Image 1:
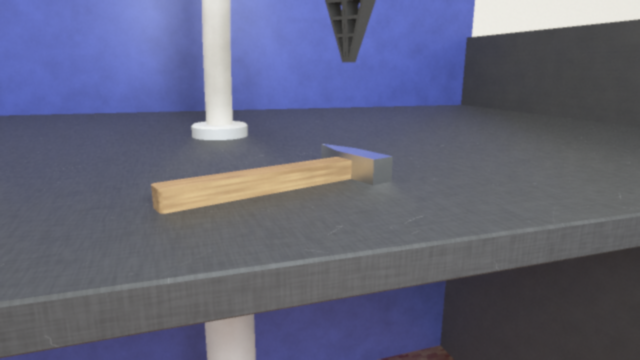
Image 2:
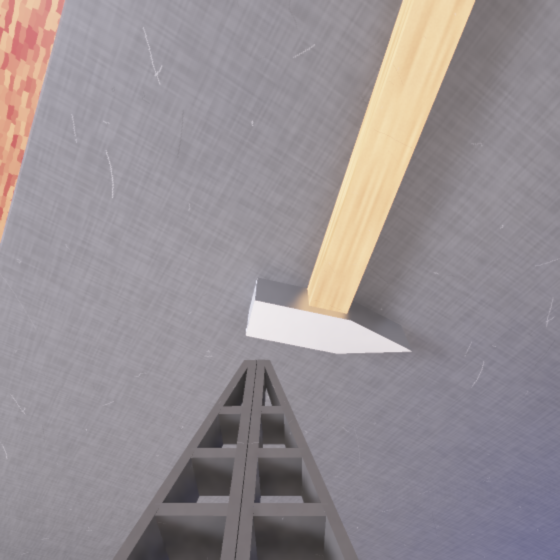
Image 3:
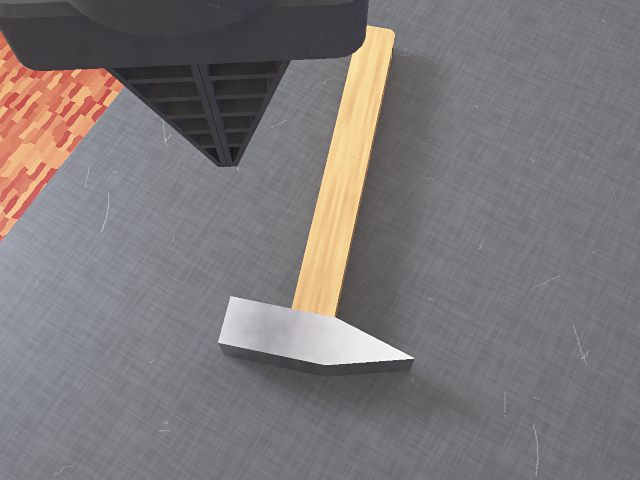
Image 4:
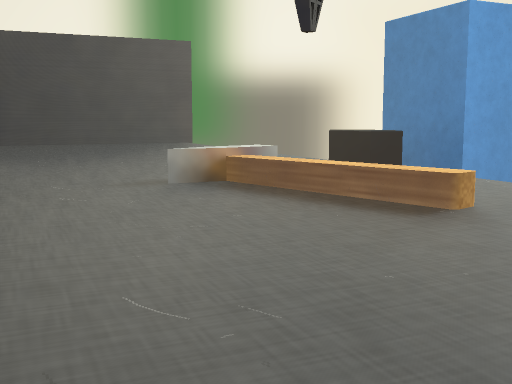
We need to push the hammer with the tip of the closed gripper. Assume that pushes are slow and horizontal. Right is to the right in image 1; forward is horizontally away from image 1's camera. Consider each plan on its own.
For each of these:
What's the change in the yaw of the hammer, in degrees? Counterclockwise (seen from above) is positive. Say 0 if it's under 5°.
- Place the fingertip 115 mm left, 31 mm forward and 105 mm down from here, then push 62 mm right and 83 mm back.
33
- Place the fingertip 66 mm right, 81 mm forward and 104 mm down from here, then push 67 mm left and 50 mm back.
-28
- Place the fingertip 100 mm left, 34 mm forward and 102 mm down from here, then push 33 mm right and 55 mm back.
19
